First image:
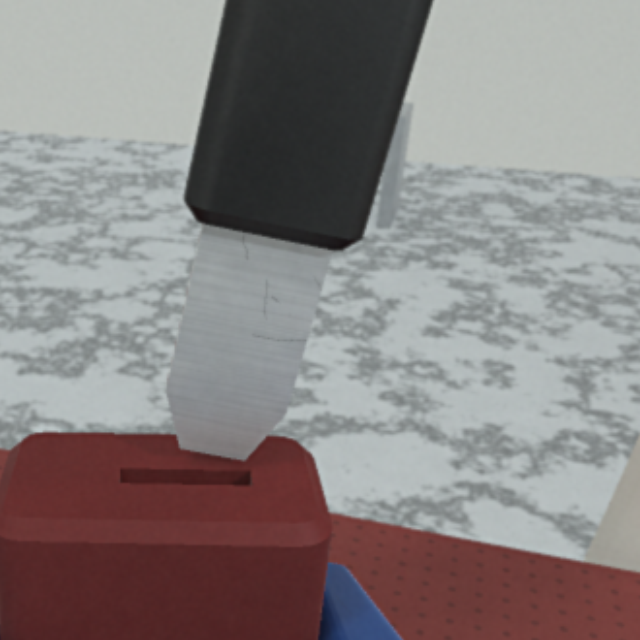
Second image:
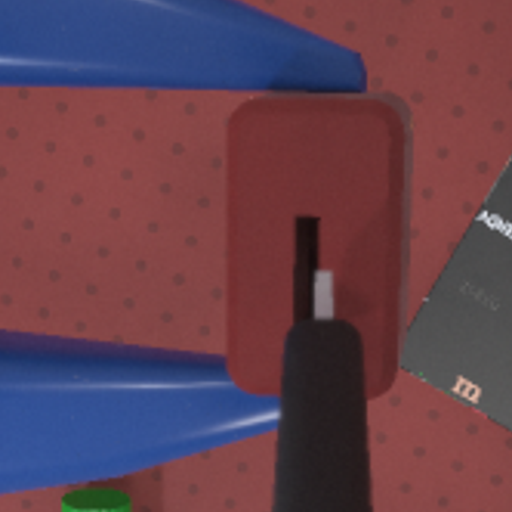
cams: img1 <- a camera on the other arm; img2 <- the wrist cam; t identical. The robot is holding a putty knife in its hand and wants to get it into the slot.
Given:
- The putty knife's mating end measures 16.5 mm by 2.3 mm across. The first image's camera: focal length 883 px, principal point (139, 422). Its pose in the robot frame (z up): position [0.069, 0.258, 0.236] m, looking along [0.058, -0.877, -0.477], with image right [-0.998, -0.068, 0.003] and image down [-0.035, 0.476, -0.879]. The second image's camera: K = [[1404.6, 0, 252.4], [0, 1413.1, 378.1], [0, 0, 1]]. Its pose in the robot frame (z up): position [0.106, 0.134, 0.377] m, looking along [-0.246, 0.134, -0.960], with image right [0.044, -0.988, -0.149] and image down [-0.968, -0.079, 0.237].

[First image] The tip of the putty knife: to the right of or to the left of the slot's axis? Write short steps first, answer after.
Leading end at (212, 452), slot at (185, 476)
Gap along the axis ≈ 2.2 mm
Pushed straight in, it lands at (211, 466)
Its miss has a component of 25.2 px to the right
Scale that way ≈ 7.27 px/mm
Offset = 25.2 / 7.27 = 3.5 mm
=> Right
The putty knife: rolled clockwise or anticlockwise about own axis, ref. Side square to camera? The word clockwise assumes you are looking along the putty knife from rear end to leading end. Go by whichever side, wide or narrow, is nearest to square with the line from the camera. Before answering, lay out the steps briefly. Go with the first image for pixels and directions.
Across its leading end, its midline runs from (179, 446) to (244, 458)
Square to the camera, that would run from (180, 444) to (244, 461)
So it's rolled about 9° anticlockwise
=> Anticlockwise
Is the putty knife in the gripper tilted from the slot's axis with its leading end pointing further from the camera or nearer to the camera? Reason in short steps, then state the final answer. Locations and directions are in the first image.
If it were straight, the putty knife would be seen about 59° from end-on
It's seen about 67° from end-on
Its rear end leans 67 - 59 = 8° further from the camera, so its leading end points nearer to the camera
=> Nearer
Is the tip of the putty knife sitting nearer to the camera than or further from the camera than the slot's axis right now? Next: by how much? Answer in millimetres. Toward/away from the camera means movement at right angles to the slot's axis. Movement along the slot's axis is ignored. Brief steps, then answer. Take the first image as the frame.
Leading end at (212, 452), slot at (185, 476)
Gap along the axis ≈ 2.2 mm
Pushed straight in, it lands at (211, 466)
Its miss has a component of 11.9 px further from the camera
Scale that way ≈ 3.86 px/mm
Offset = 11.9 / 3.86 = 3.1 mm
=> Further, 3.1 mm
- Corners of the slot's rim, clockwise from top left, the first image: (120, 468), (250, 470), (252, 485), (119, 483)
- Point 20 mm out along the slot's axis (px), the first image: (190, 342)
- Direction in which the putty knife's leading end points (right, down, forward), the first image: [-0.20, 0.90, 0.38]
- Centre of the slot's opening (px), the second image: (306, 277)
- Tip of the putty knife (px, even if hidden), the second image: (323, 304)
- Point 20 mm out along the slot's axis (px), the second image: (288, 302)
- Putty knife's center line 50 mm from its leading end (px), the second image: (322, 467)
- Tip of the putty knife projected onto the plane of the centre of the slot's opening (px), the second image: (325, 301)
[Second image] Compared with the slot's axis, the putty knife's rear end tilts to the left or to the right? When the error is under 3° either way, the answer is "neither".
Right
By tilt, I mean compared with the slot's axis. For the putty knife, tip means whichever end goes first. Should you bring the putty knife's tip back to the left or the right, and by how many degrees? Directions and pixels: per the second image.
The right, 6°
